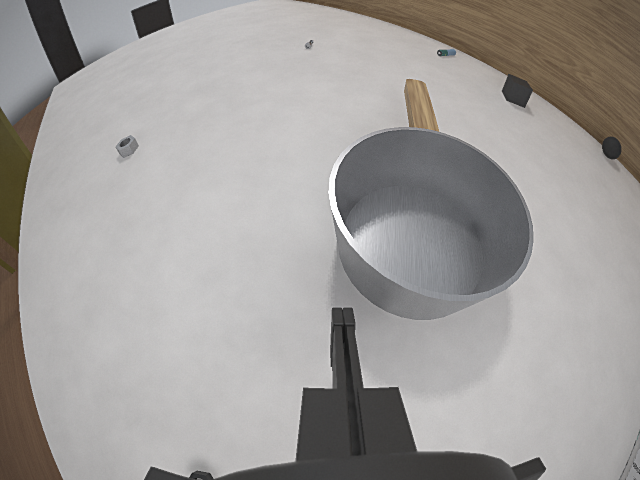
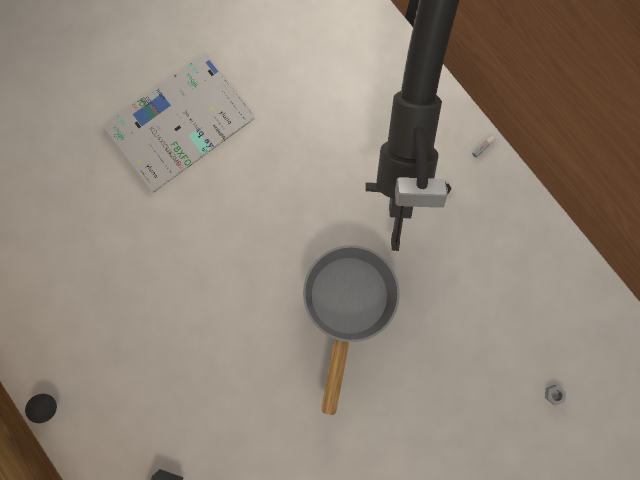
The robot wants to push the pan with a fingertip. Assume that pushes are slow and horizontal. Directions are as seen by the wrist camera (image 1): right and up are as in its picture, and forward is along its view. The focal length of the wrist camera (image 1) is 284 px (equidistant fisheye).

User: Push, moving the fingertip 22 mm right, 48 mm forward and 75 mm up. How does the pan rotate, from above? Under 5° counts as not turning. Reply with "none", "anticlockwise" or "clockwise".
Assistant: clockwise

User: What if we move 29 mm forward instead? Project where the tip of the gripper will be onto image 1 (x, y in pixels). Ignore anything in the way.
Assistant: (337, 315)

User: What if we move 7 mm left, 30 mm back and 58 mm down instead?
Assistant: (327, 450)
